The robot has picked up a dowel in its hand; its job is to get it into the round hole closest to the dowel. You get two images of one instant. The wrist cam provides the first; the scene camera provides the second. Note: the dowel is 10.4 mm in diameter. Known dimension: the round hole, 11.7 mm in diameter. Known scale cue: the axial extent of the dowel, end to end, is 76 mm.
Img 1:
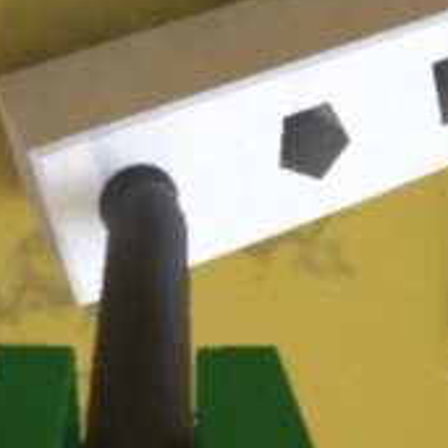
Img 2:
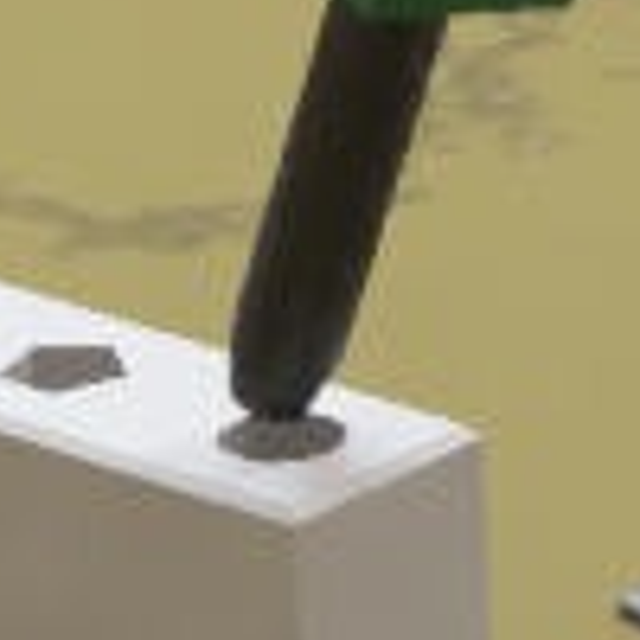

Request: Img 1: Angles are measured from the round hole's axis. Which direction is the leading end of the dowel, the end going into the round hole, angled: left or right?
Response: right
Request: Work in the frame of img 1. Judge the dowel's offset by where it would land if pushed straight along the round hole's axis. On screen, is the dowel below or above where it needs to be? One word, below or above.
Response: above
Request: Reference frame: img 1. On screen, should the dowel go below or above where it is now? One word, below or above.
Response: below
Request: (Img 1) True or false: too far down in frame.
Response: False
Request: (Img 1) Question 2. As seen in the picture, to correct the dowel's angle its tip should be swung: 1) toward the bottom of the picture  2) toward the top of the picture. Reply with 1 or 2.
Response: 1
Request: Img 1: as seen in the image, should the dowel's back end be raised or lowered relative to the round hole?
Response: it should be raised.
